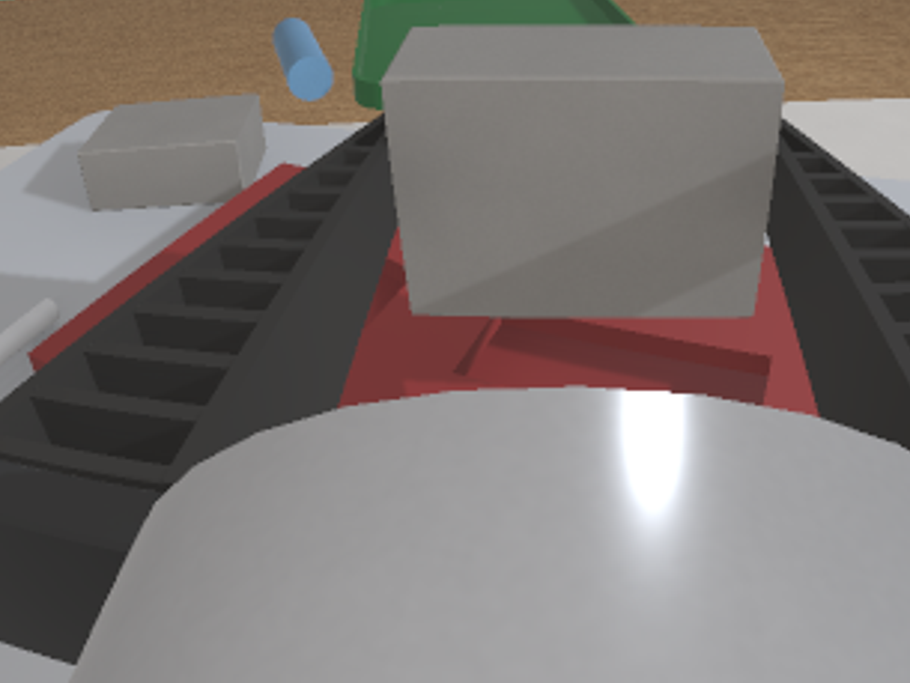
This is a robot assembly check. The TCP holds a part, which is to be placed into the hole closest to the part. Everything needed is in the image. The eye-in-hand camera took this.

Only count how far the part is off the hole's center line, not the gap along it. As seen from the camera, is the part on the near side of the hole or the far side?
near

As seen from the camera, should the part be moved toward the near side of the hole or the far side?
far

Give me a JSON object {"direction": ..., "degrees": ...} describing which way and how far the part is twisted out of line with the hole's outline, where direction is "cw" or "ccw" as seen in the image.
{"direction": "ccw", "degrees": 17}

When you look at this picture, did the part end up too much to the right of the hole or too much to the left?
left

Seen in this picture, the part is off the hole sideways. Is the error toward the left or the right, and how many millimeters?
Toward the left, 6.6 mm

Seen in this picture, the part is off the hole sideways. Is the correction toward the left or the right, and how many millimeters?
Toward the right, 6.6 mm

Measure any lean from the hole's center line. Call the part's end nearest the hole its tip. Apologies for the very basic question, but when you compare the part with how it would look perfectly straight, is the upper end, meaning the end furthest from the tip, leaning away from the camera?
No

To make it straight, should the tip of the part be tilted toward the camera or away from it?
The tip should be tilted 3° toward the camera.

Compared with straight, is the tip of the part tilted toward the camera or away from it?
The tip is tilted 3° away from the camera.
